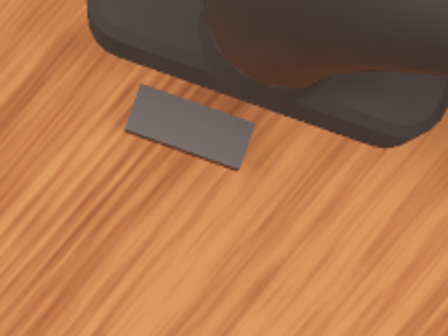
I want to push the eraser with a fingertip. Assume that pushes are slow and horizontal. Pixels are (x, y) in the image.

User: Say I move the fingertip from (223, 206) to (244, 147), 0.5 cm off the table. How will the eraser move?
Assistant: It slides, and turns counterclockwise by about 30° (seen from above).
